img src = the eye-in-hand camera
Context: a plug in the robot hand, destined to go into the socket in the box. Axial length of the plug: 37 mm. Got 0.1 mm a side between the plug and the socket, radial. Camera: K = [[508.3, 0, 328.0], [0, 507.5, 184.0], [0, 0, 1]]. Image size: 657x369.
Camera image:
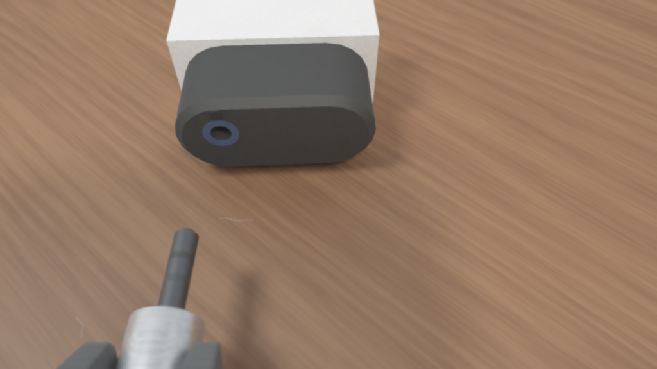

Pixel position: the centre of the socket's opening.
(220, 133)

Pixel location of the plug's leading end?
(187, 233)

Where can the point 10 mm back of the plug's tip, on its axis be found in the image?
(174, 295)

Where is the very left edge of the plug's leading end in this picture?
(178, 231)

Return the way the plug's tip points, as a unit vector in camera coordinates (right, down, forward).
[0.00, -0.77, 0.64]

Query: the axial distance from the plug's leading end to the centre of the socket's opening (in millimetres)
21.8

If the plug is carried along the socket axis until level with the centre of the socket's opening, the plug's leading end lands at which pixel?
(203, 126)

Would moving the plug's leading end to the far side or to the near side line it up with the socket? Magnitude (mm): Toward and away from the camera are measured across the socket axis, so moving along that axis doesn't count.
1.0 mm to the far side

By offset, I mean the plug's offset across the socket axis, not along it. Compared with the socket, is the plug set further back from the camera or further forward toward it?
Further forward

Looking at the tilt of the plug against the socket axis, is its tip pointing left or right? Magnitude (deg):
3° right

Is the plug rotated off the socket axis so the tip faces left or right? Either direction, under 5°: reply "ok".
ok

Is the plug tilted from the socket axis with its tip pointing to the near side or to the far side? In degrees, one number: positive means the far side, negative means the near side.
+1
